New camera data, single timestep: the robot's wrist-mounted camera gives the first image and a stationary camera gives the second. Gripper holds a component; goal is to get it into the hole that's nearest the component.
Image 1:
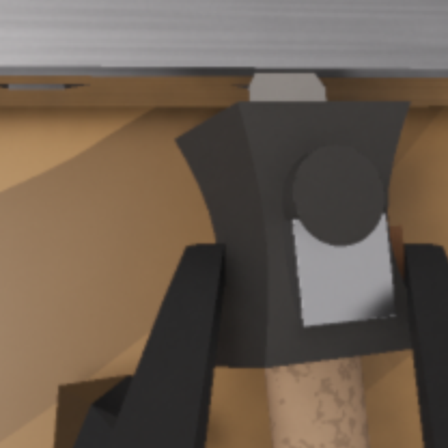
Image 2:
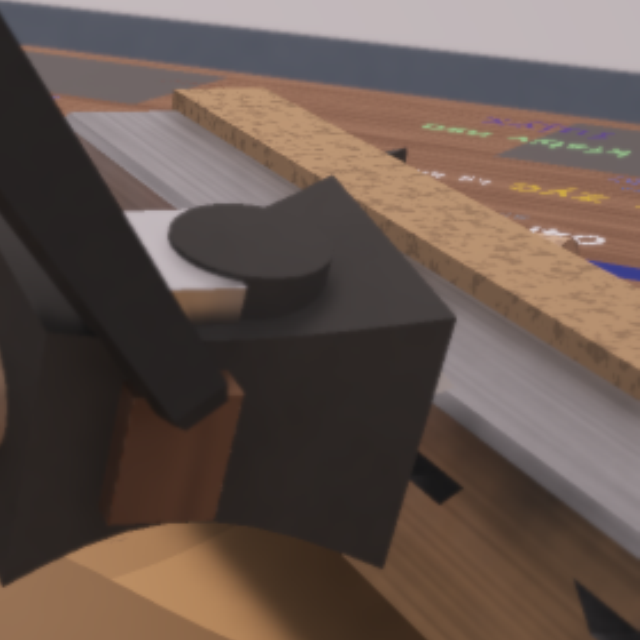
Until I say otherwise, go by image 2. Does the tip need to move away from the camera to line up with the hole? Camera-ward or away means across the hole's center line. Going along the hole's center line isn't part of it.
Yes

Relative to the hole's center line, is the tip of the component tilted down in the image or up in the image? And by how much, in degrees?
1° up

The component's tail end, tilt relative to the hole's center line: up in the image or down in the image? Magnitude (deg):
1° down

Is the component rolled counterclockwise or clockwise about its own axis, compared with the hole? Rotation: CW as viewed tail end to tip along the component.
Clockwise

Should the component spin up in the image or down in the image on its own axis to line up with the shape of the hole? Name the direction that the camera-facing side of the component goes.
Up

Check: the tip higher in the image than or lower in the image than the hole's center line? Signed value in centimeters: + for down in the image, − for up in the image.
-1.1

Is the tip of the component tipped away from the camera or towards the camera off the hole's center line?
Away

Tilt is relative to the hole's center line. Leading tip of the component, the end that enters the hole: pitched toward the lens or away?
Away
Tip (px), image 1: (283, 74)
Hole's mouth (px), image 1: (277, 87)
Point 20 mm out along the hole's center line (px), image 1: (282, 201)
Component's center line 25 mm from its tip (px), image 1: (298, 226)
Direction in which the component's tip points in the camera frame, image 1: [-0.10, -0.99, 0.02]
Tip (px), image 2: (430, 366)
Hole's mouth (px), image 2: (423, 473)
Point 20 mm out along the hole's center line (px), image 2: (231, 478)
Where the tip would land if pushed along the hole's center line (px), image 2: (434, 366)
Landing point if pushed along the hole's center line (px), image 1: (283, 71)

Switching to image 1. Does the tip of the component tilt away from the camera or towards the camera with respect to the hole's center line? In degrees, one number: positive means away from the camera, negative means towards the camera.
-1

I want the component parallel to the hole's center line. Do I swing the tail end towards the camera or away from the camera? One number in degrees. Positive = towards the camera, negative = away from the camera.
1

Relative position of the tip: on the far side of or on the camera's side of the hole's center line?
Camera's side
